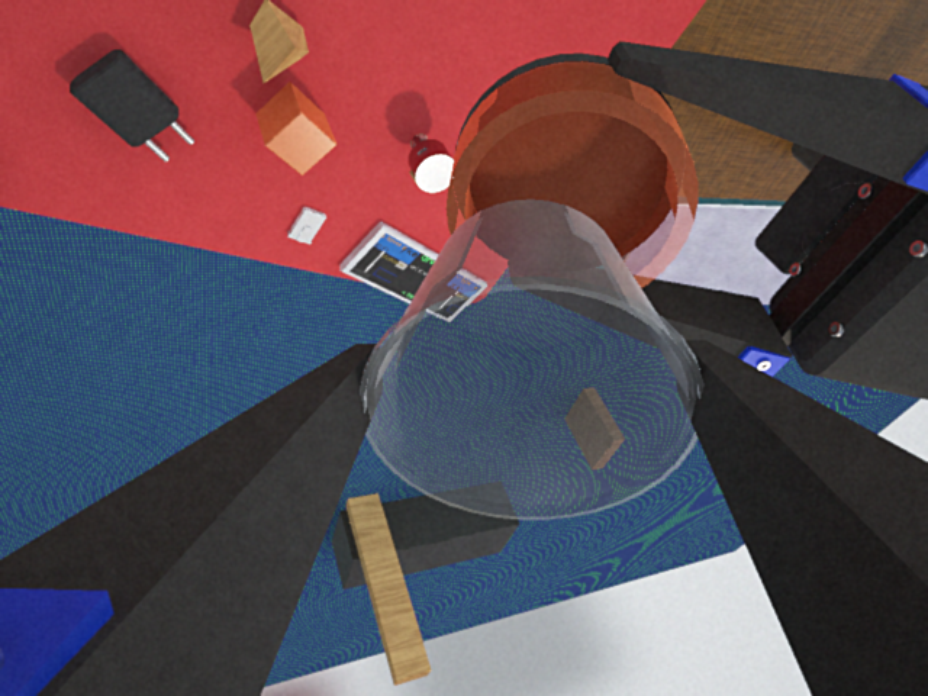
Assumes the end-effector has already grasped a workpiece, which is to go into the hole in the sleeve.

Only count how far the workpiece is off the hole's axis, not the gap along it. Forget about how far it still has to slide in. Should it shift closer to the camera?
Yes
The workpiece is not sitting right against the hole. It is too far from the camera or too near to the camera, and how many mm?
Too far from the camera, by 0.9 mm.
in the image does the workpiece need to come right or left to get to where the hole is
right
